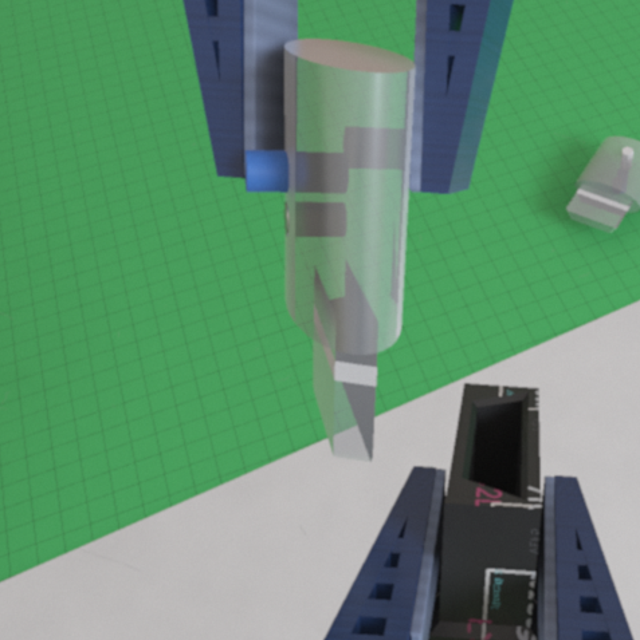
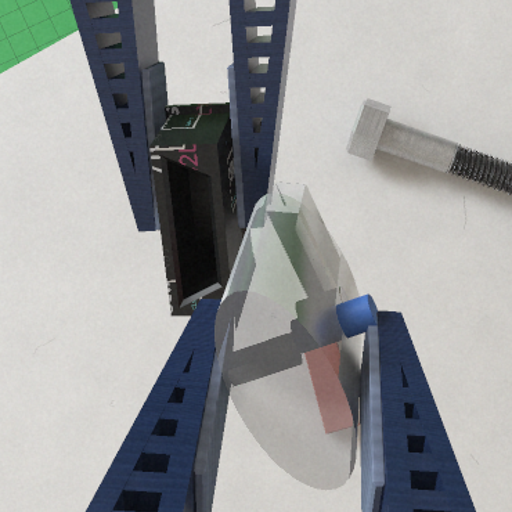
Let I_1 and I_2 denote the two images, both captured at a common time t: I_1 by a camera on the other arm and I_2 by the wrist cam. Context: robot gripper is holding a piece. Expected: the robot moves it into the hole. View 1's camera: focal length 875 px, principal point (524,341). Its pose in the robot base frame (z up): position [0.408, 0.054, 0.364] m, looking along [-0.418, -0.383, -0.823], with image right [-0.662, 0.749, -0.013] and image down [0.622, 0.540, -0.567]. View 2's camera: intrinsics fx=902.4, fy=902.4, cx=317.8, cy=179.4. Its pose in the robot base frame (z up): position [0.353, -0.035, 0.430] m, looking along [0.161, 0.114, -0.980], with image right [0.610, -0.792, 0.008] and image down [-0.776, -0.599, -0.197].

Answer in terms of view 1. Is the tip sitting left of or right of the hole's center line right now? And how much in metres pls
Left, 0.027 m
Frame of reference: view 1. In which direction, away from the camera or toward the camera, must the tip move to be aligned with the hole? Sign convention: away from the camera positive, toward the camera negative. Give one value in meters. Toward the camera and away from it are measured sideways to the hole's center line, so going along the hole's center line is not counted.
-0.003
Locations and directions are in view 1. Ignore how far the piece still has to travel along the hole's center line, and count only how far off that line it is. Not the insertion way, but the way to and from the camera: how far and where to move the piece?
3 mm closer to the camera
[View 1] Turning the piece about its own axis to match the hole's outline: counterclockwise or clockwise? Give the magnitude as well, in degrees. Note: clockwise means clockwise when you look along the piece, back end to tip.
Clockwise, 20°
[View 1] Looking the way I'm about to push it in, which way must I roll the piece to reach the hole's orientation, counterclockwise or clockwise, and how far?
Clockwise, 20°.
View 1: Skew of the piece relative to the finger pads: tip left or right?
Left
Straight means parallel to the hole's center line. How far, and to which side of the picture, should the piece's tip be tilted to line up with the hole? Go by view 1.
2° to the right
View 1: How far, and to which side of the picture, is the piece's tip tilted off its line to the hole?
2° to the left
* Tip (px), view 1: (339,421)
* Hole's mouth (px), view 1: (497,438)
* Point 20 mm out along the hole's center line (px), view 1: (505,331)
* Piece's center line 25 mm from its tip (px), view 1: (342,284)
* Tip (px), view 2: (315,233)
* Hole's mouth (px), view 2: (193,233)
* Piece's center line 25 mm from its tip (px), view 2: (306,287)
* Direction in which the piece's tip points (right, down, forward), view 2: [0.07, -0.36, 0.93]
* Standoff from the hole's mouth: 0.001 m
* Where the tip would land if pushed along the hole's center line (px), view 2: (315,232)
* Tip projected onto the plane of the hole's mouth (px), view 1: (339,425)
